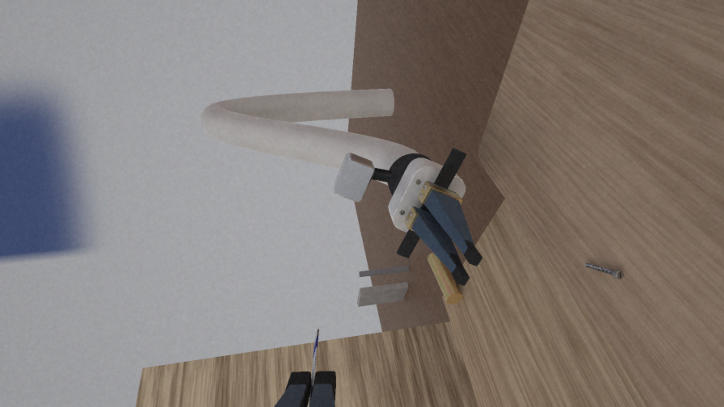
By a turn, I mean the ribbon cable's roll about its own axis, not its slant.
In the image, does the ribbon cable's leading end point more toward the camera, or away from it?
away
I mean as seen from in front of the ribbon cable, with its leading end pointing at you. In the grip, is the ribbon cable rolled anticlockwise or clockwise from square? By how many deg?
anticlockwise, 13.3°
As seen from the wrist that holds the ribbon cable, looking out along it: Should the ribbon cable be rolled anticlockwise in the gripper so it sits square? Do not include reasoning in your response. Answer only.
yes
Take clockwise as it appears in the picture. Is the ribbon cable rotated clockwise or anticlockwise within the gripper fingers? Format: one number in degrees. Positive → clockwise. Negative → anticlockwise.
+13.3
